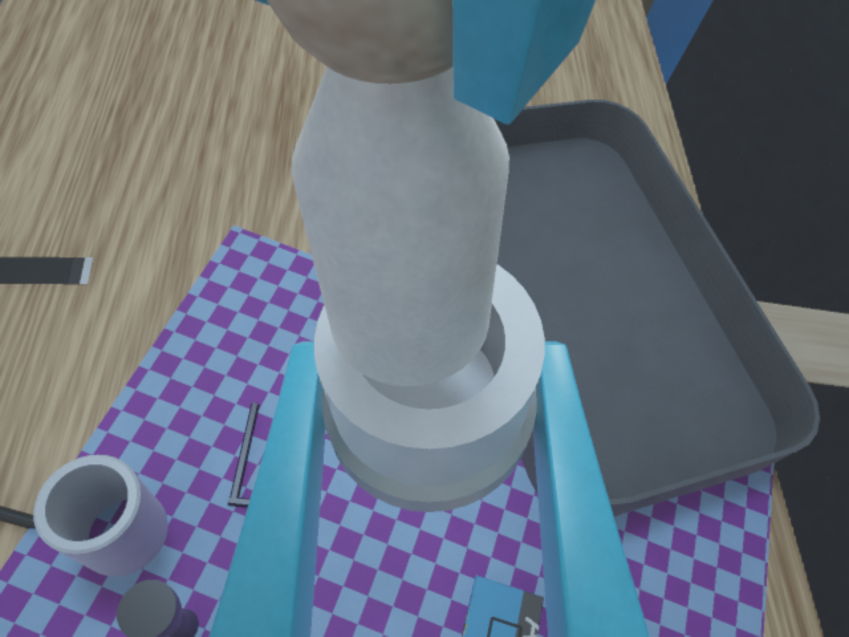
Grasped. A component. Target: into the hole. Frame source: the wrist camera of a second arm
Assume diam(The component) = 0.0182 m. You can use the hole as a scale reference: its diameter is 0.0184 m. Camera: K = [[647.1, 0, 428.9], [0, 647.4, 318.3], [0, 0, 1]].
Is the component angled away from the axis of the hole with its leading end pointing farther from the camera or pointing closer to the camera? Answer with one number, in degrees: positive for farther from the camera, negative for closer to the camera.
-3.2
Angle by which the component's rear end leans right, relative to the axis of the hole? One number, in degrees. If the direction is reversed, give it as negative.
-0.3
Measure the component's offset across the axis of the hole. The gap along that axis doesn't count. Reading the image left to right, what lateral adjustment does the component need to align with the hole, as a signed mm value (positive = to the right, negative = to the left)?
+2.2 mm
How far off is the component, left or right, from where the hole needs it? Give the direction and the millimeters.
2.2 mm left
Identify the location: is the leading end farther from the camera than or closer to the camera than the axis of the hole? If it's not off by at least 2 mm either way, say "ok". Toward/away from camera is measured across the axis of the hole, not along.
ok
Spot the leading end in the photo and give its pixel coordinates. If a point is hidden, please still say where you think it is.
[409, 317]
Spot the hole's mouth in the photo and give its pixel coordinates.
[429, 337]
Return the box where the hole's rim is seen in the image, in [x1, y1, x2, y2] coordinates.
[353, 275, 505, 408]
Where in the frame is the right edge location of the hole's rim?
[505, 335]
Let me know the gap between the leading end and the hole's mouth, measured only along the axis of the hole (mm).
4.3
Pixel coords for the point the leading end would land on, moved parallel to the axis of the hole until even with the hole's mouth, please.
[410, 335]
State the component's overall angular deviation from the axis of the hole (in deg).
3.3
